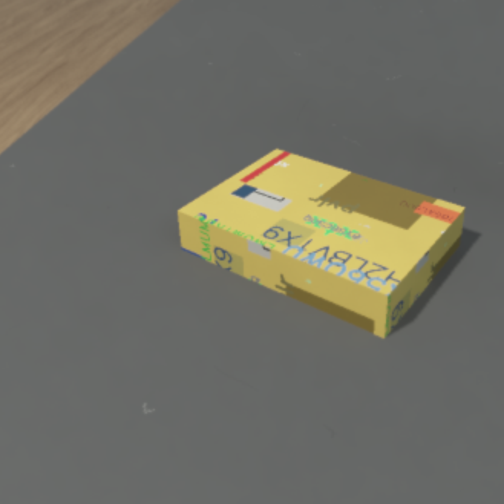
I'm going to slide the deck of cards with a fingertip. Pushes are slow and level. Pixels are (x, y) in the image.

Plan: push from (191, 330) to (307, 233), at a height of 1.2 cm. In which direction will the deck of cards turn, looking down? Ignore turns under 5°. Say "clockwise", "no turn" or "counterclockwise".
no turn
